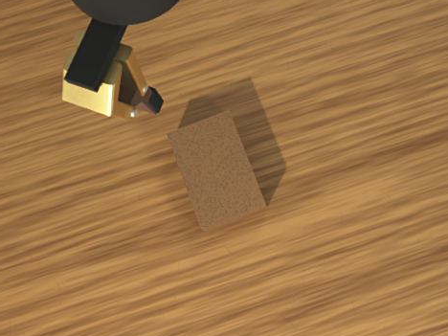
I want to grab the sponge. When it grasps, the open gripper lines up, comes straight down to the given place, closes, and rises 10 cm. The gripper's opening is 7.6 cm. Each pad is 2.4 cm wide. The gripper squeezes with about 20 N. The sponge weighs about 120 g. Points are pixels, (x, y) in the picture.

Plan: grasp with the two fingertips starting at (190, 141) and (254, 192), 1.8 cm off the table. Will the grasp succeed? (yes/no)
no
